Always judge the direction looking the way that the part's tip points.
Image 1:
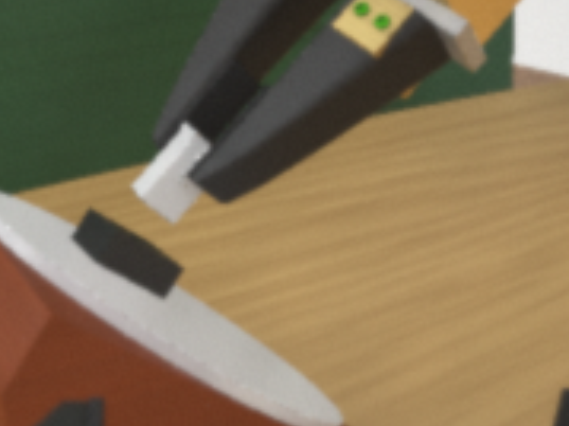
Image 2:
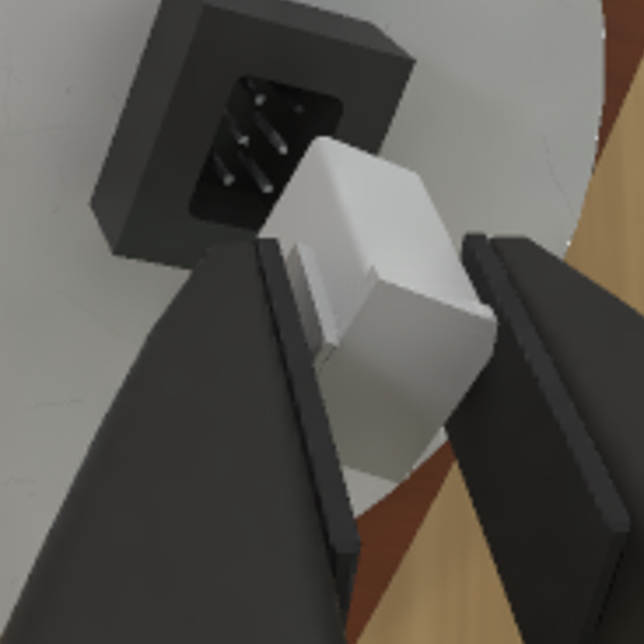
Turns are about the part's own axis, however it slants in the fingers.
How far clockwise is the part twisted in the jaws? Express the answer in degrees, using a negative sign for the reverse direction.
24
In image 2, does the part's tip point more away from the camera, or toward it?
away
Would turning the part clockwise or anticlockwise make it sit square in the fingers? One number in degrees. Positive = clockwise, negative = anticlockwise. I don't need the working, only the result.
-24
